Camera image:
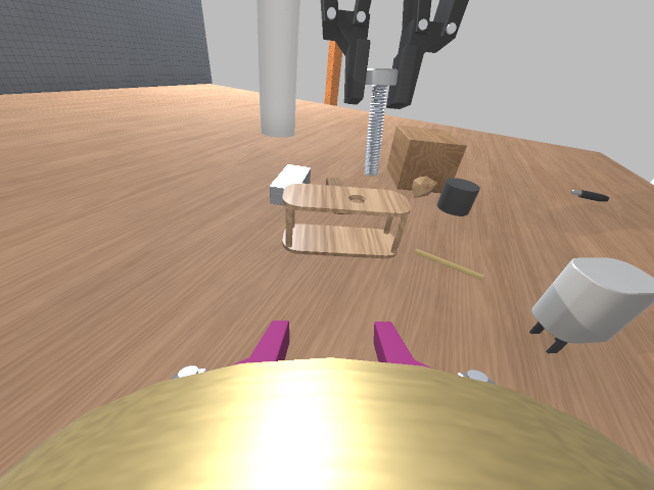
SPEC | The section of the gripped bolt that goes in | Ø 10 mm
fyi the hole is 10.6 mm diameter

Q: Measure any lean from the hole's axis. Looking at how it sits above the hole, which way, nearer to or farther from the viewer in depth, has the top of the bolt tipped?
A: Away from the viewer
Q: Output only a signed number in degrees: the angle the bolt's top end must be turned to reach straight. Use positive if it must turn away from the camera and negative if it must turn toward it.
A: -2.8
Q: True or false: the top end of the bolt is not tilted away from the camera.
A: False
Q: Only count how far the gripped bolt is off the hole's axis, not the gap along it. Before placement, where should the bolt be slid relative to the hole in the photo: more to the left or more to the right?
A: It should be slid more to the left.
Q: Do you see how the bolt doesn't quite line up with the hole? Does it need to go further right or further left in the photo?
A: It needs to go further left.
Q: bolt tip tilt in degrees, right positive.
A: 5.4
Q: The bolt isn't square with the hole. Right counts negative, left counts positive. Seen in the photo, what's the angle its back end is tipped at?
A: 5.4°
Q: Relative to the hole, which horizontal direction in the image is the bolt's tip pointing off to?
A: Right
